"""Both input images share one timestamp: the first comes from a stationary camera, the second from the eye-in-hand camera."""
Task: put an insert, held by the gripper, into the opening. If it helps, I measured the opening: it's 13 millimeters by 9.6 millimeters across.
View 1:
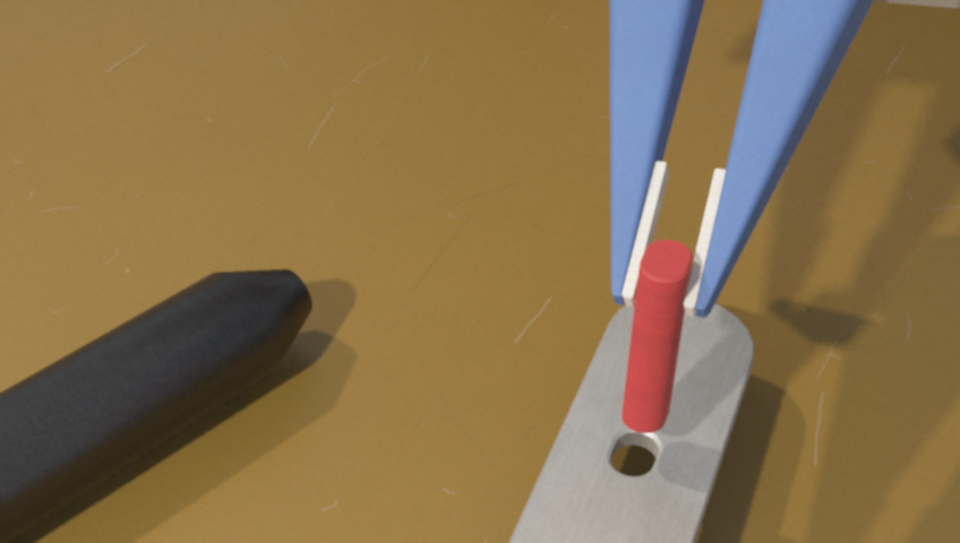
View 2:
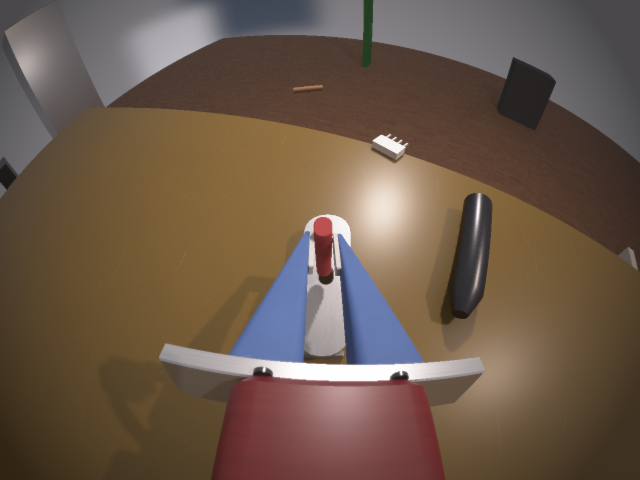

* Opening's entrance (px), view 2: (325, 275)
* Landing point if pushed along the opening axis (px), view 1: (640, 450)
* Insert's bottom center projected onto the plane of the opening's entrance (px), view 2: (324, 276)
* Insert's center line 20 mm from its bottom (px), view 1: (654, 345)
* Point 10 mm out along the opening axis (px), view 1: (638, 420)
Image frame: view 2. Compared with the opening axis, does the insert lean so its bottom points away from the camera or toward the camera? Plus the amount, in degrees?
0.8° toward
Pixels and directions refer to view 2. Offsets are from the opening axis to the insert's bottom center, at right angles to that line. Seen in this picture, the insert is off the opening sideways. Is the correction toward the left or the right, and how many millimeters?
Toward the right, 1.1 mm
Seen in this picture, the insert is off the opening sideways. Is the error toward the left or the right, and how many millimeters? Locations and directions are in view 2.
Toward the left, 1.1 mm
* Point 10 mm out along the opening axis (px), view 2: (325, 268)
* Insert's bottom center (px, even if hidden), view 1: (645, 413)
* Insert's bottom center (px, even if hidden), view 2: (324, 267)
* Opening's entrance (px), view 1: (634, 451)
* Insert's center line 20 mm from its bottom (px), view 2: (323, 251)
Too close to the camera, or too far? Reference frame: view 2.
Too close.
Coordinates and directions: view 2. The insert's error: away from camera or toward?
Toward the camera.
